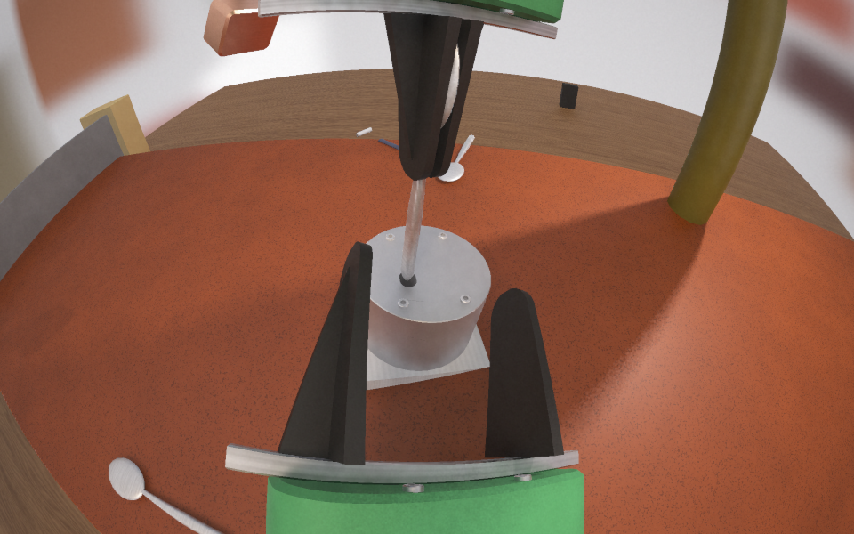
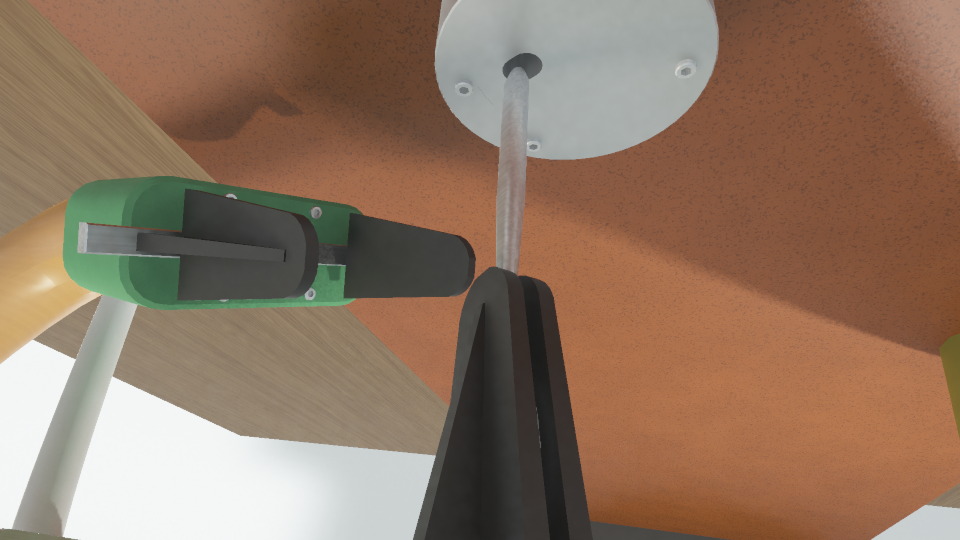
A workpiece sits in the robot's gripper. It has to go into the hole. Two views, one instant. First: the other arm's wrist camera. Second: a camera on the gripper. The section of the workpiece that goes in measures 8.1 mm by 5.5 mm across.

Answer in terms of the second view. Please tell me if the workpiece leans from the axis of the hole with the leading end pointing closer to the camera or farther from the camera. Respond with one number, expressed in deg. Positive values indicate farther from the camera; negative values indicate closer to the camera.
0
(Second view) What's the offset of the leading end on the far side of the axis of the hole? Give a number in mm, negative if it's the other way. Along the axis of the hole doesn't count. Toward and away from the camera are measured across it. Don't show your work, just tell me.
-0.4
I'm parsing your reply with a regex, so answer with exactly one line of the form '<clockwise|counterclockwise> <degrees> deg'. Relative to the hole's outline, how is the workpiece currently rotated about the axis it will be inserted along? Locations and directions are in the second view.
counterclockwise 19 deg
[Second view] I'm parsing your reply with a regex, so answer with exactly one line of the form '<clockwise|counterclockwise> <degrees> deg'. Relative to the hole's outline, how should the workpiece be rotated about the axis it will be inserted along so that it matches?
clockwise 19 deg
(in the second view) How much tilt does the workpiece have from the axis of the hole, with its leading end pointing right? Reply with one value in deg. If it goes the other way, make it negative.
0
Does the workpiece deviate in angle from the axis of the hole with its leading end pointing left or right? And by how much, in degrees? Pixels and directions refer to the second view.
0°
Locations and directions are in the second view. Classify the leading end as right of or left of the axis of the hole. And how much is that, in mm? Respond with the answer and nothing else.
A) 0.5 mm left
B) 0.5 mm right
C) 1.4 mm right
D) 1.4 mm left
D
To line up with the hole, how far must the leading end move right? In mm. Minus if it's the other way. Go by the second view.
+1.4
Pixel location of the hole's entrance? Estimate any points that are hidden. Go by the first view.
[407, 279]
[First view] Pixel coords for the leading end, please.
[406, 277]
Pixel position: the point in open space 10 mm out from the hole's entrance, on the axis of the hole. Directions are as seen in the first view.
[409, 265]
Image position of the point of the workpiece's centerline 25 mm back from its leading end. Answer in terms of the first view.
[411, 240]
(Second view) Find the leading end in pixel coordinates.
[516, 73]
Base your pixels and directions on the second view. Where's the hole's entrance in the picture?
[522, 68]
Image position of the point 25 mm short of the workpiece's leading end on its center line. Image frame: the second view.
[513, 147]
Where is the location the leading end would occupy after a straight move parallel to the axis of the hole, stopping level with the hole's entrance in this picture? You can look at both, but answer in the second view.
[517, 67]
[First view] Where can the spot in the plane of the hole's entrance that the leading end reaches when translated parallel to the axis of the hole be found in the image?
[405, 280]
